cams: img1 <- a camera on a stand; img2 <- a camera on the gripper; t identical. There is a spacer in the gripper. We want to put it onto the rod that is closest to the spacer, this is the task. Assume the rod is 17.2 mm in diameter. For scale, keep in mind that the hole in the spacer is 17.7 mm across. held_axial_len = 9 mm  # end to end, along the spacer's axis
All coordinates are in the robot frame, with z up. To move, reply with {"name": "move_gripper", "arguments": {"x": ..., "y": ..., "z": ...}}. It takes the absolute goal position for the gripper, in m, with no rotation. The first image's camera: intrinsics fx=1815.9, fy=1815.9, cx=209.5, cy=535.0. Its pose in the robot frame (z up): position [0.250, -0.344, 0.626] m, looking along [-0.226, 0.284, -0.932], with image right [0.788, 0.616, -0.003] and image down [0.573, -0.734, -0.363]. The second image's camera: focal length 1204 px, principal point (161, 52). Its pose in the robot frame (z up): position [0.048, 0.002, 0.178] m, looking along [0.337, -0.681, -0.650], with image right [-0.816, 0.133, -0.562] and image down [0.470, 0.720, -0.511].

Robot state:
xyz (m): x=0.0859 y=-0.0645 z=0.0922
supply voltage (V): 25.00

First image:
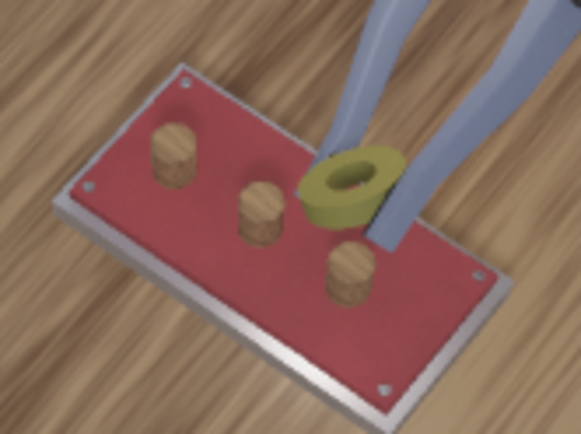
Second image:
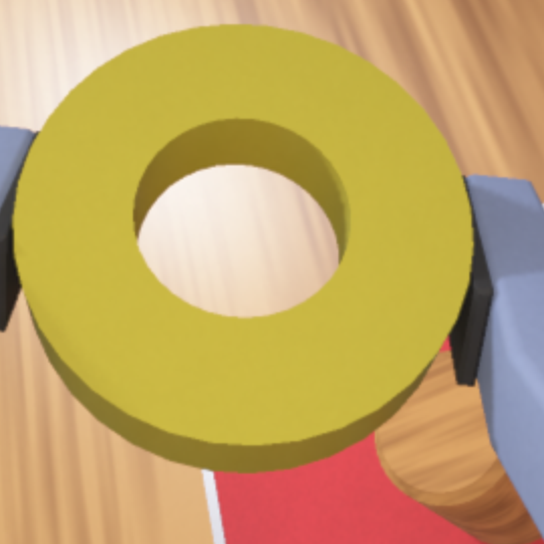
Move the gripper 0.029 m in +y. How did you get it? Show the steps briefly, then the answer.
Now at x=0.0859 y=-0.0645 z=0.0922
Move by x=0.0000 y=0.0290 z=0.0000
x: 0.0859 + 0.0000 = 0.0859
y: -0.0645 + 0.0290 = -0.0355
z: 0.0922 + 0.0000 = 0.0922
Answer: {"name": "move_gripper", "arguments": {"x": 0.0859, "y": -0.0355, "z": 0.0922}}
